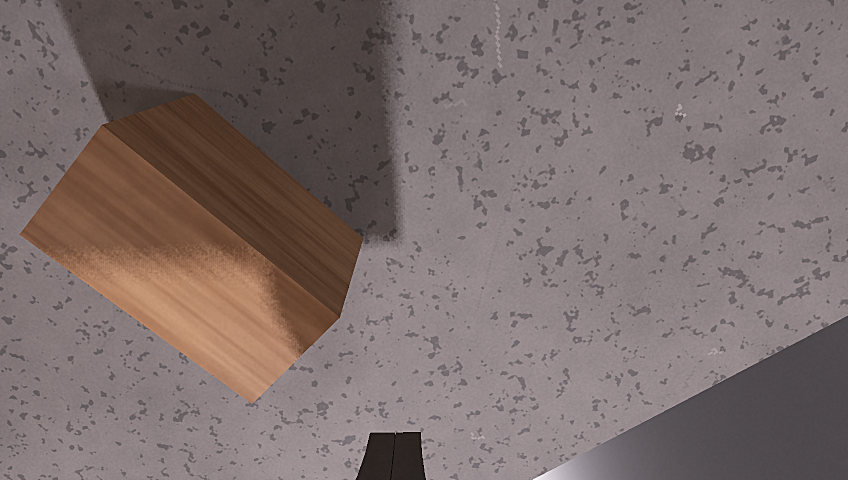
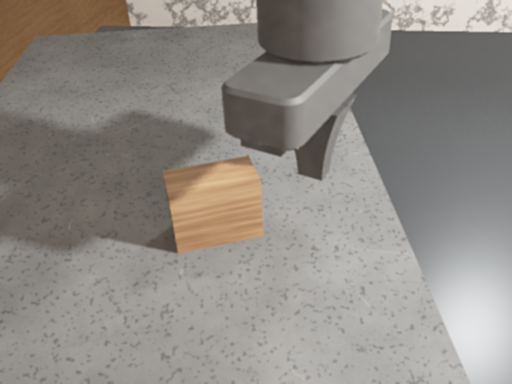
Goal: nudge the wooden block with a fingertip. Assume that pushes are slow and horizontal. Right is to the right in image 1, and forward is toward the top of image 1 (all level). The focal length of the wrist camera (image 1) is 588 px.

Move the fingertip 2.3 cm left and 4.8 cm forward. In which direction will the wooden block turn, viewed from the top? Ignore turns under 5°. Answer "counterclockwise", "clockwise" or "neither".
counterclockwise

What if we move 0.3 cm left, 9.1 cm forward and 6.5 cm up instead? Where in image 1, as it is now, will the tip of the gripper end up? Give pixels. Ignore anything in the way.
[290, 106]
